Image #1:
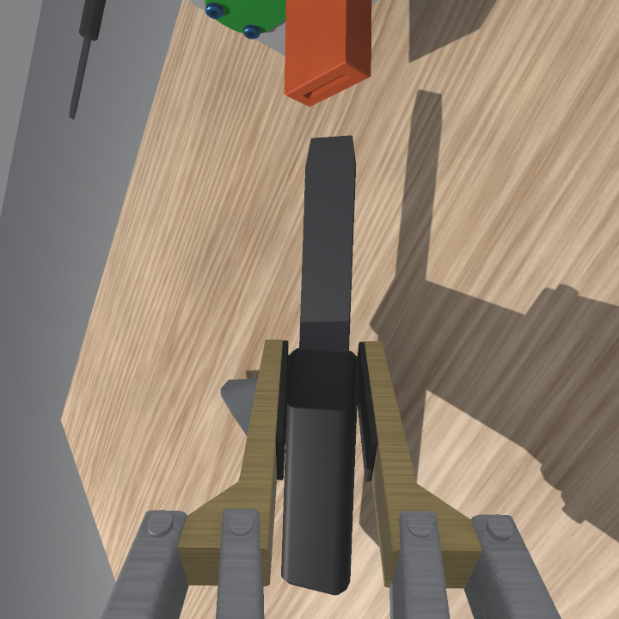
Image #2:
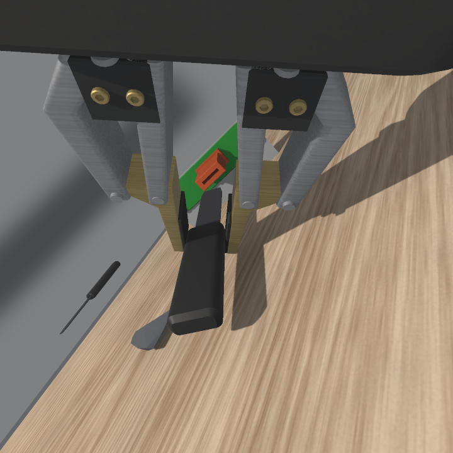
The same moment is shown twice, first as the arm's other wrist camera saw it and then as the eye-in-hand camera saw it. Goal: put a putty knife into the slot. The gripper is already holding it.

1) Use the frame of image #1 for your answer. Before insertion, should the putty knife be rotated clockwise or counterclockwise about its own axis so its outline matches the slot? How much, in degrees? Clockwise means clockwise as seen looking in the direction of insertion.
Counterclockwise, 27°

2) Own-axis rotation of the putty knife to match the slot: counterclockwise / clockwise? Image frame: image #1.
Counterclockwise

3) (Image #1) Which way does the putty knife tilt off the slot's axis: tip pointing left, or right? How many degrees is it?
Right, 1°

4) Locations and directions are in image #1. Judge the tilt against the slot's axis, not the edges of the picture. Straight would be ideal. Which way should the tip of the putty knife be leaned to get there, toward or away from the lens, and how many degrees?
Away from the lens, 6°

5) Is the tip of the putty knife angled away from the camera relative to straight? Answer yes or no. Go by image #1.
no

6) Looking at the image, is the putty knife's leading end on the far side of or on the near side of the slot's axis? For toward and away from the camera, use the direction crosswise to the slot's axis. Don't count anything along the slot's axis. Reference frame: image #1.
Far side

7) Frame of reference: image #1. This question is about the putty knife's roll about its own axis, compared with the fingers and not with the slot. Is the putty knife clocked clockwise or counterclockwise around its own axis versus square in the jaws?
Counterclockwise
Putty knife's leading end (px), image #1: [331, 137]
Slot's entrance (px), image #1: [325, 87]
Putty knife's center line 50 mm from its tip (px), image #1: [325, 314]
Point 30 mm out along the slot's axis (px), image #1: [324, 196]
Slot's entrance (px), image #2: [210, 176]
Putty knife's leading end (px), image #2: [212, 189]
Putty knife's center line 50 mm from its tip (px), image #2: [208, 222]
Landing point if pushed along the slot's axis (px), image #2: [212, 185]
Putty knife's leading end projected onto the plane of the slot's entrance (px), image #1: [332, 100]

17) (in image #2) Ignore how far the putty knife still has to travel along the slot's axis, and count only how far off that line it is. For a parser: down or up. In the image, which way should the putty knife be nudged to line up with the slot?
up

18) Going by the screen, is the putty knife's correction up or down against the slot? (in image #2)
The correction is up on the screen.
